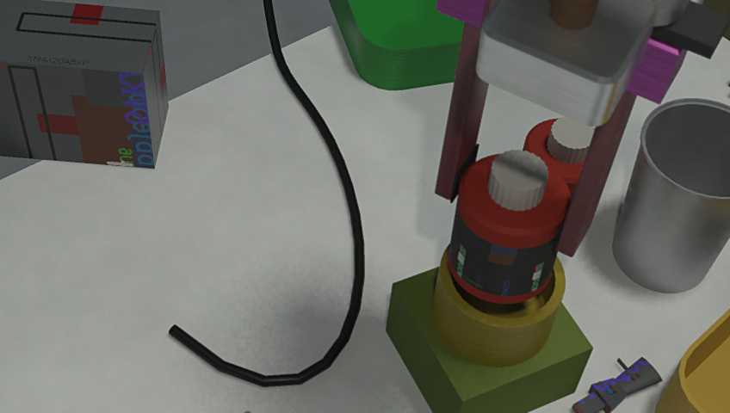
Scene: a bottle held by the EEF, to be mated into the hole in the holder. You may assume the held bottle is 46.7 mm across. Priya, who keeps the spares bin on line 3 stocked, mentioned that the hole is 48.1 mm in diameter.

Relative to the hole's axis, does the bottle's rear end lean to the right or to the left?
Left

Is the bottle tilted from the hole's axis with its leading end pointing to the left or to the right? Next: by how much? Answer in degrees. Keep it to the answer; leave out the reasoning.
2° right

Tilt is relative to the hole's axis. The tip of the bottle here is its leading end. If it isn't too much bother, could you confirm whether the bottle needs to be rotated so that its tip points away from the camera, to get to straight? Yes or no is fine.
Yes

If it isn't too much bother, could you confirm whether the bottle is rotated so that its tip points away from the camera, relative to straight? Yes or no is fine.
No

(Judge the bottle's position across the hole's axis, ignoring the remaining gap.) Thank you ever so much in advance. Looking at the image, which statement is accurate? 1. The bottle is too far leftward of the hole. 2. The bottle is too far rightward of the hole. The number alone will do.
1

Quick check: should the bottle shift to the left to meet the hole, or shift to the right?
It should shift to the right.

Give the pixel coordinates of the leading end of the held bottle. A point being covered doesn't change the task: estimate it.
(499, 264)

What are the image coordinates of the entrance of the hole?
(502, 273)

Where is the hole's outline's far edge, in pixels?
(513, 234)

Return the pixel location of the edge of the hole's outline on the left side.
(451, 259)

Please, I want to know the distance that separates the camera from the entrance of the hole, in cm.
51.7 cm

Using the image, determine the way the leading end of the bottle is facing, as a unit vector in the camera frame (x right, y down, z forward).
[-0.05, 0.66, 0.75]

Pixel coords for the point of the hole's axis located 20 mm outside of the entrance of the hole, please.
(510, 247)

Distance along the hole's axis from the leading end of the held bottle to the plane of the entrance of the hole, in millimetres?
6 mm

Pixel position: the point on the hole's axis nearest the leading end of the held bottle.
(505, 265)

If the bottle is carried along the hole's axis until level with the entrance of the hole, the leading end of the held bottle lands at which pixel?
(497, 273)

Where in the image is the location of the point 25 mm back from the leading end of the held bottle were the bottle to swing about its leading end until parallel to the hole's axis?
(508, 230)
